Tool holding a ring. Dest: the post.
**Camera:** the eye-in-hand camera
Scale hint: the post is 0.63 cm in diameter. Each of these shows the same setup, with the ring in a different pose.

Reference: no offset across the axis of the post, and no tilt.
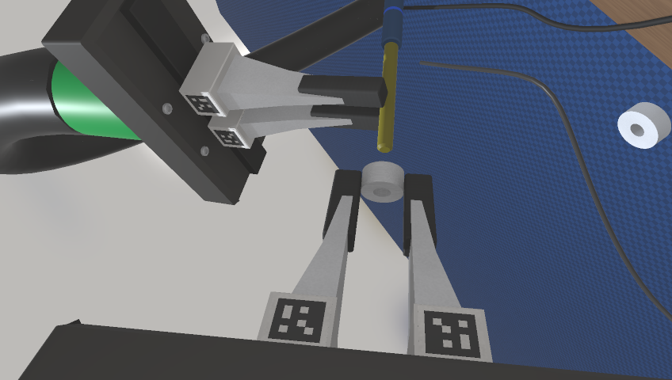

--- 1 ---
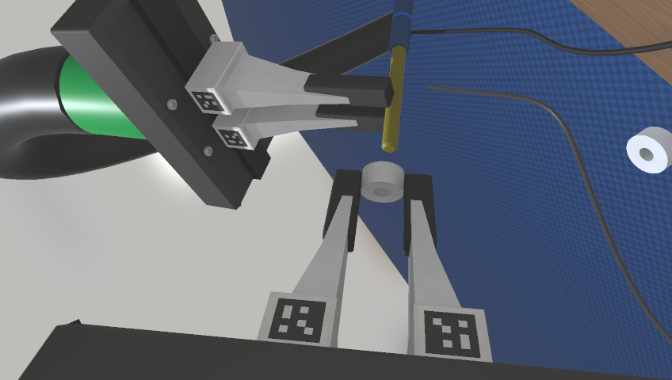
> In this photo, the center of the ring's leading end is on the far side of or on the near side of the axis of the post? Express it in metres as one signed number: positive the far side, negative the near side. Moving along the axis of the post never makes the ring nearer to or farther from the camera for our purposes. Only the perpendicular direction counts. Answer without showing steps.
0.0033
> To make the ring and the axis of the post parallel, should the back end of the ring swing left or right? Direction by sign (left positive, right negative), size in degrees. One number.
1.9
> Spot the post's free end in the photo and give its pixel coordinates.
(389, 149)

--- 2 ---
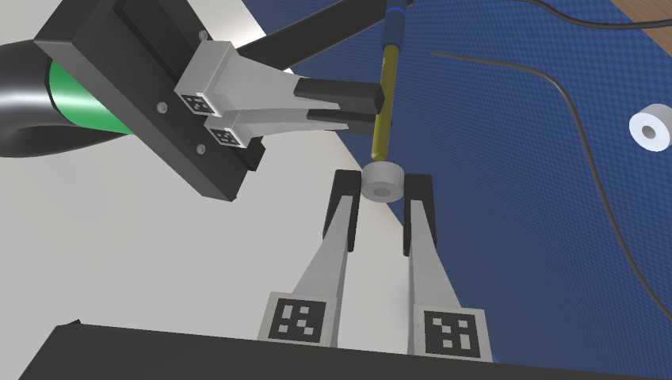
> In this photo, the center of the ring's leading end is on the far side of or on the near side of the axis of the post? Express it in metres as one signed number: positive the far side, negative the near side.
0.0012
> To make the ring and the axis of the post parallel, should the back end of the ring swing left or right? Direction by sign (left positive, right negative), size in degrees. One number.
2.2
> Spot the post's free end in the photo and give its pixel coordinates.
(378, 158)

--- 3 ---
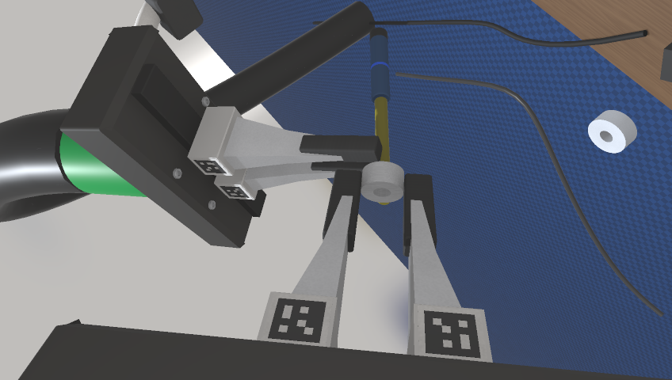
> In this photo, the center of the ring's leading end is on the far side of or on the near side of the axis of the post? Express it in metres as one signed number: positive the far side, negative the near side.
-0.0275
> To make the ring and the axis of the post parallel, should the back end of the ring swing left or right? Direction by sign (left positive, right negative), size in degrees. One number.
-4.8
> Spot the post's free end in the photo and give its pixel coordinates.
(384, 202)

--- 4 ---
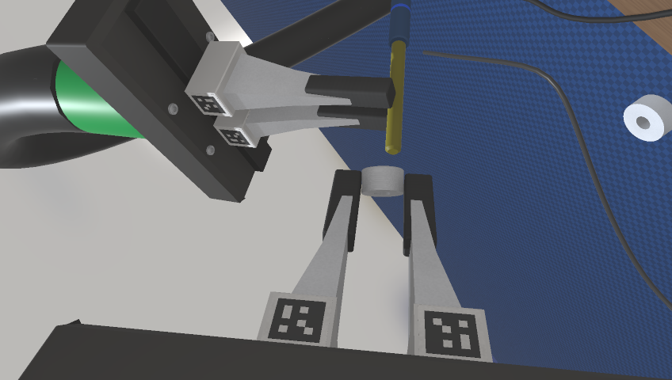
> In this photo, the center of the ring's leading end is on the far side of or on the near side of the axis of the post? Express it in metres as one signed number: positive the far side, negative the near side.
-0.0013
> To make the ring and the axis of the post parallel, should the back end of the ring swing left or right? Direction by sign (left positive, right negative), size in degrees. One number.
3.5
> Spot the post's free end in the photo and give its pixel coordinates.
(392, 151)

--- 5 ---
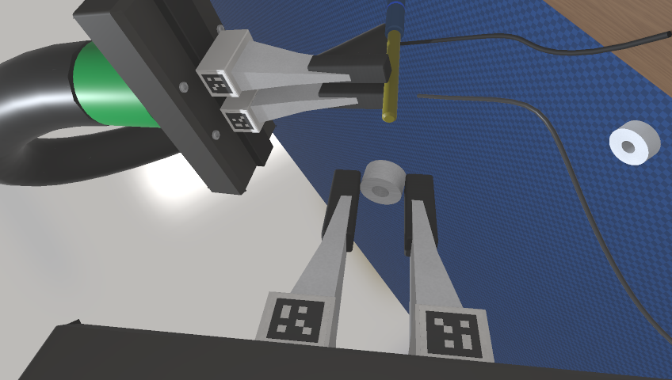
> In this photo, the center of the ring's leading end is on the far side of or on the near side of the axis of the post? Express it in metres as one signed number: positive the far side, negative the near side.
0.0000
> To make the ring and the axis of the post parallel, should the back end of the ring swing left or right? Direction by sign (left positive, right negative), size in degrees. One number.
-11.3
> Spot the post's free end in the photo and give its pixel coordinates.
(389, 119)

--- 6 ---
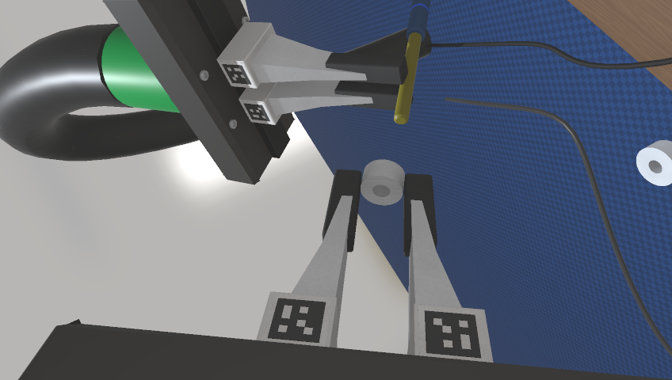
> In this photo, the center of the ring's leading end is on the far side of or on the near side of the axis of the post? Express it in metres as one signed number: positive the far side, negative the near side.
-0.0008
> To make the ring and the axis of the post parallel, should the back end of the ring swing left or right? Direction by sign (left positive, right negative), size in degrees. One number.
0.0
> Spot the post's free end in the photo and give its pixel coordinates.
(400, 120)

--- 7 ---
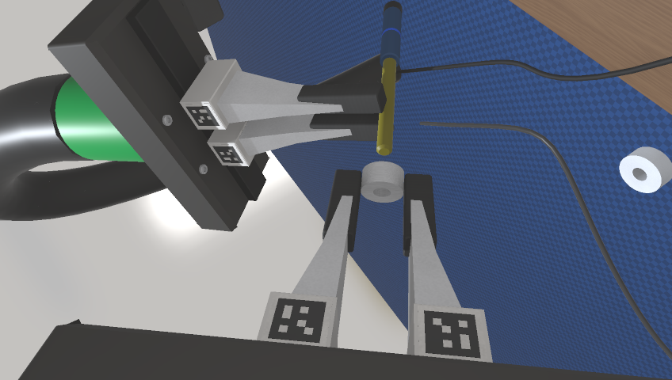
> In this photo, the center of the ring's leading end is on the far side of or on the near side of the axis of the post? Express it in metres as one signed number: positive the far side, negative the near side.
0.0033
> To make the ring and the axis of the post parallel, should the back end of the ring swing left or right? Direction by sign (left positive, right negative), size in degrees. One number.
-0.2
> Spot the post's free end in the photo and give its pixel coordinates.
(384, 151)
